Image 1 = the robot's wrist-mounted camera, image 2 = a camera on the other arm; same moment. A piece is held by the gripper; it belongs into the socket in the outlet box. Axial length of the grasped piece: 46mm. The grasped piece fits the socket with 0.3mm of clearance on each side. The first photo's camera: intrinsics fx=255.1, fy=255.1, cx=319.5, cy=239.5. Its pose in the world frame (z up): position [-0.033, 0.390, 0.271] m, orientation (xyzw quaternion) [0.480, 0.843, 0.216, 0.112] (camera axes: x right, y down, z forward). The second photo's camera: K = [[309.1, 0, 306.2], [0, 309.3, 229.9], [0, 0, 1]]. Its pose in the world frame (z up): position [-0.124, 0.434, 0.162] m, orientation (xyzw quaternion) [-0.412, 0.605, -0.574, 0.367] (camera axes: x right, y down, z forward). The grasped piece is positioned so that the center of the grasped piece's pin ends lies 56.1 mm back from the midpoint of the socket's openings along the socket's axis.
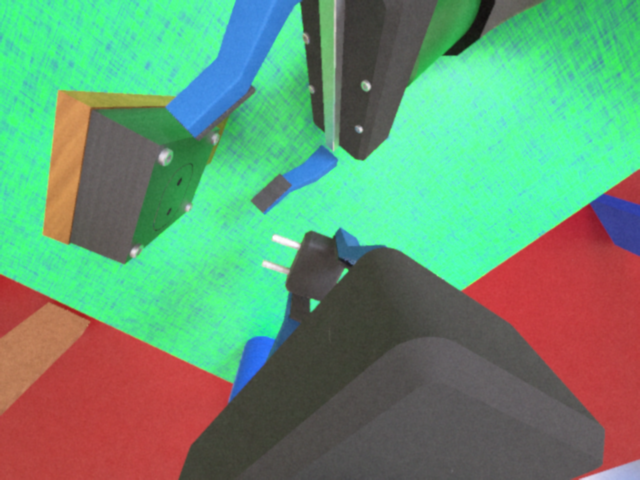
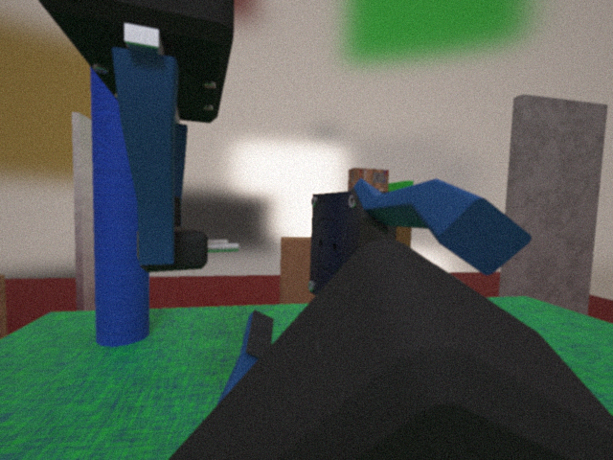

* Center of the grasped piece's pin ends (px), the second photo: (232, 245)
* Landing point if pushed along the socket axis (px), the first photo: (171, 204)
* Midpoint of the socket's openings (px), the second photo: (327, 244)

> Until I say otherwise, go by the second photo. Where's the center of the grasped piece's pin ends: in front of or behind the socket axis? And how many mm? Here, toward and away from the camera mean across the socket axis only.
Behind, 4.2 mm

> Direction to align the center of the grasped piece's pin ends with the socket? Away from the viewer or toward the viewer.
Toward
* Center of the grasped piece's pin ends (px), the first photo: (267, 249)

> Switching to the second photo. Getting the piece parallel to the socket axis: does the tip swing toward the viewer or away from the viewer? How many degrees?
Toward, 8 degrees

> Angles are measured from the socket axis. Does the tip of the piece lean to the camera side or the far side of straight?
It leans to the far side, by 8°.

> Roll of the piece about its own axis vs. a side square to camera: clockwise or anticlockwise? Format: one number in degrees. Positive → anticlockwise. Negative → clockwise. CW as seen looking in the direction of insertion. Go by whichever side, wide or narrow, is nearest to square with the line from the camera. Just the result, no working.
-7
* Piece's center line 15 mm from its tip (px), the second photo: (204, 245)
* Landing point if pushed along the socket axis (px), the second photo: (324, 243)
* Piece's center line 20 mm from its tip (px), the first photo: (299, 261)
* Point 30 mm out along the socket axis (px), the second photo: (280, 245)
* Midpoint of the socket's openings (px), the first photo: (174, 197)

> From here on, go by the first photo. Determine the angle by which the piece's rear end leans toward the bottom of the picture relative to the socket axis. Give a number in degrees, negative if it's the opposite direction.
-7
